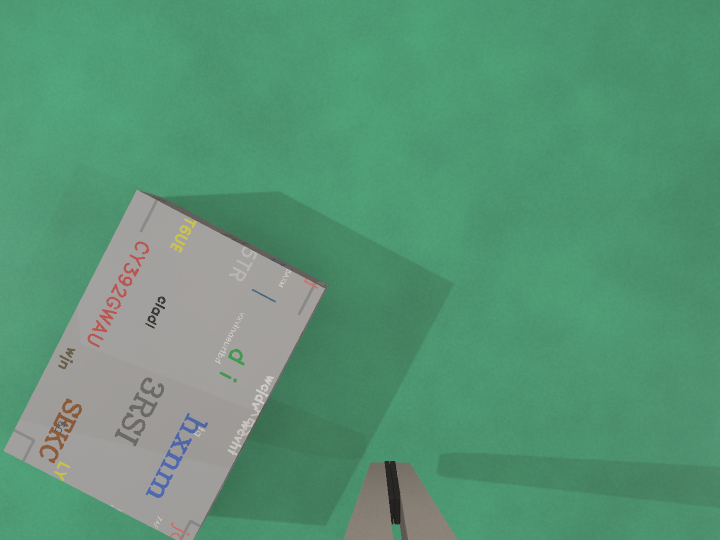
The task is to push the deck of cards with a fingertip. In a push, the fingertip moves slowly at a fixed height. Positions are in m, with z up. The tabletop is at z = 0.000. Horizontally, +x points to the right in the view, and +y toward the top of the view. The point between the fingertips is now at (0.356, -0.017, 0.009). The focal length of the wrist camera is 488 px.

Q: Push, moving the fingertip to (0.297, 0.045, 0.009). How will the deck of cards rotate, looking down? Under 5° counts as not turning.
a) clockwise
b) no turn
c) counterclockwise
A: c

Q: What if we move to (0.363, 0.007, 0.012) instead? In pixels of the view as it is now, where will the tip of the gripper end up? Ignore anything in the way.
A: (412, 400)
